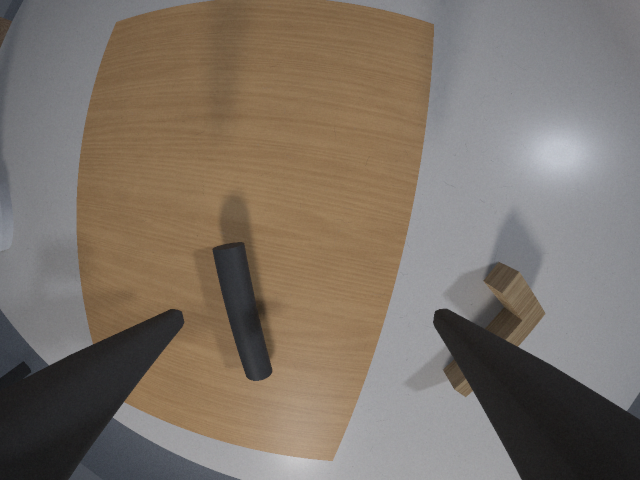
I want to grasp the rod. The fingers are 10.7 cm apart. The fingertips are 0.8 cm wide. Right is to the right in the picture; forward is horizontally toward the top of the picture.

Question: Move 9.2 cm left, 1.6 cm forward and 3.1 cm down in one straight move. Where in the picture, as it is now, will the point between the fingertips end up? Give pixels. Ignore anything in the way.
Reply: (149, 259)

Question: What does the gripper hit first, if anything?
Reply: Nothing

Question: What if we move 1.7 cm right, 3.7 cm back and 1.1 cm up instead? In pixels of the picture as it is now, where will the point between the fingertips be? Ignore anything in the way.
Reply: (344, 407)

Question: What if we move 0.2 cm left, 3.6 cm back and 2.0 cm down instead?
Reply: (303, 363)

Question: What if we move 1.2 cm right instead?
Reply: (332, 323)

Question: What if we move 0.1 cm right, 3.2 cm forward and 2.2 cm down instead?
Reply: (307, 233)

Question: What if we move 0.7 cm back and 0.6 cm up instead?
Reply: (302, 346)

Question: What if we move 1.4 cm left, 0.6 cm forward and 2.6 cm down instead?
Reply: (278, 286)

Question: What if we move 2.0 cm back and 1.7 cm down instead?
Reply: (307, 341)
